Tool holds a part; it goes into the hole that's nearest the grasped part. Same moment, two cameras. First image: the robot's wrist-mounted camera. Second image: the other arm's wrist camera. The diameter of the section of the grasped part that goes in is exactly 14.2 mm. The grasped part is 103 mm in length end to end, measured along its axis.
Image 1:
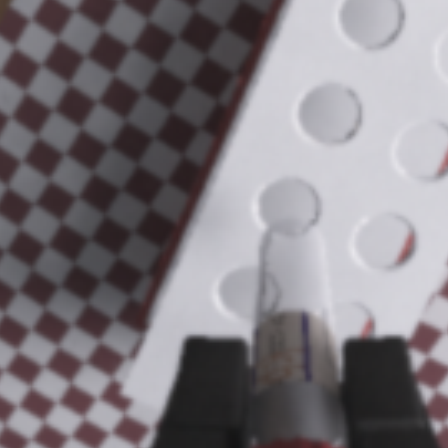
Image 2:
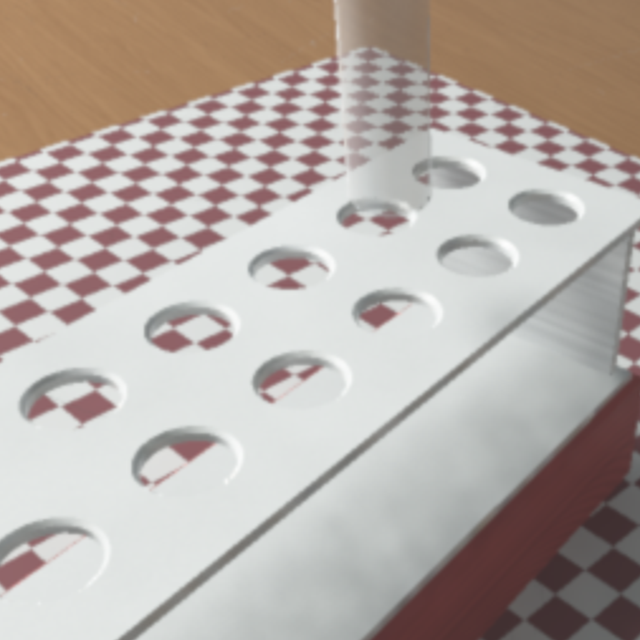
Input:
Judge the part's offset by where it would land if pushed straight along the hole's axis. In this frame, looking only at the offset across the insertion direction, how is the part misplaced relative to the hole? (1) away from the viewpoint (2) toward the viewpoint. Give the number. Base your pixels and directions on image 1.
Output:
1
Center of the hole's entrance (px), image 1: (286, 208)
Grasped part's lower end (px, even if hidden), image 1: (291, 245)
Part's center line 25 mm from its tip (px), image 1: (292, 288)
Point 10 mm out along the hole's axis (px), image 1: (286, 221)
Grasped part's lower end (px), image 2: (390, 199)
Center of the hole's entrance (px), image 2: (397, 311)
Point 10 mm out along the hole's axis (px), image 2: (395, 264)
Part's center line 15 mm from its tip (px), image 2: (386, 114)
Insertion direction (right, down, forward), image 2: [-0.05, 0.73, 0.69]
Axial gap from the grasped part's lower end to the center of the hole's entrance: 21.6 mm
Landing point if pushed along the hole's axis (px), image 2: (394, 305)
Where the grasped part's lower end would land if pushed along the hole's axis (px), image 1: (291, 215)
